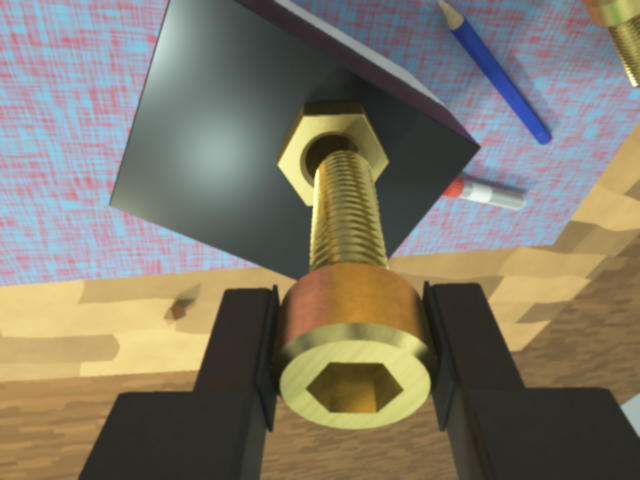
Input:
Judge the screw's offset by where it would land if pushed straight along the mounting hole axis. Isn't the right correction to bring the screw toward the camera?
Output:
Yes
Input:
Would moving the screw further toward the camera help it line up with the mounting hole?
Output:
Yes
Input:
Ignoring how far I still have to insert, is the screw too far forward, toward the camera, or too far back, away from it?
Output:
It's too far back.
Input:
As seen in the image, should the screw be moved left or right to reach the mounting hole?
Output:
Left
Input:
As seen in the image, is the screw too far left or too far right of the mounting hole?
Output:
Too far right
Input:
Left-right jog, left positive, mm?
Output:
3.3 mm
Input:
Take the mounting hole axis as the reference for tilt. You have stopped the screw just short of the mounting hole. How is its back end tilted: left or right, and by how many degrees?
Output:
Left, 3°
